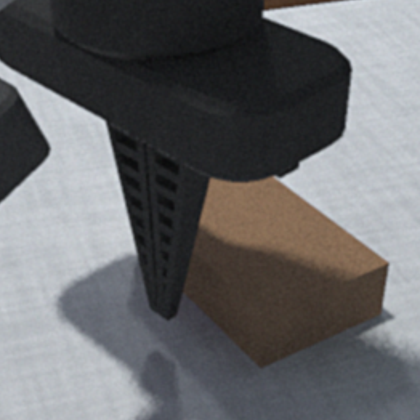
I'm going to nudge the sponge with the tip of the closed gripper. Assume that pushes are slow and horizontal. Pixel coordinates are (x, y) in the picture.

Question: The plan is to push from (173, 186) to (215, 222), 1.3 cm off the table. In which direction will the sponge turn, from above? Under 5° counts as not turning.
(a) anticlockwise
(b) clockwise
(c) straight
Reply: c
